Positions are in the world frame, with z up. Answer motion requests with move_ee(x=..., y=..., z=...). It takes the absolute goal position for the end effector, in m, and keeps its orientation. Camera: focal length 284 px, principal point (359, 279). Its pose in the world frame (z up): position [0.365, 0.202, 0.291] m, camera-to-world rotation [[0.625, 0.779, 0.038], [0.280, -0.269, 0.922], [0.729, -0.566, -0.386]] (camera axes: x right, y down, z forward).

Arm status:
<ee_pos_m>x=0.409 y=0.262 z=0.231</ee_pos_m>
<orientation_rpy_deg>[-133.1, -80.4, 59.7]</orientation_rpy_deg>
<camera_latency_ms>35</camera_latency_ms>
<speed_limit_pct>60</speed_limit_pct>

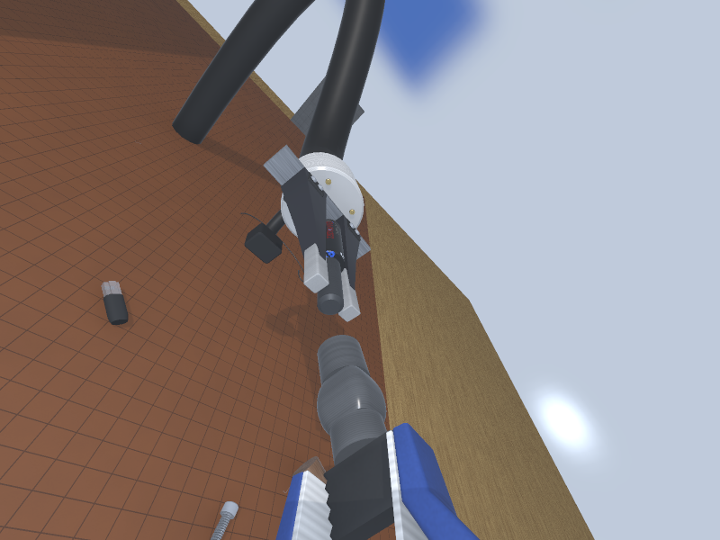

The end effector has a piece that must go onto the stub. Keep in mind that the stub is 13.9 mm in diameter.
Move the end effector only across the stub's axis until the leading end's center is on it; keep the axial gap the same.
move_ee(x=0.405, y=0.260, z=0.232)
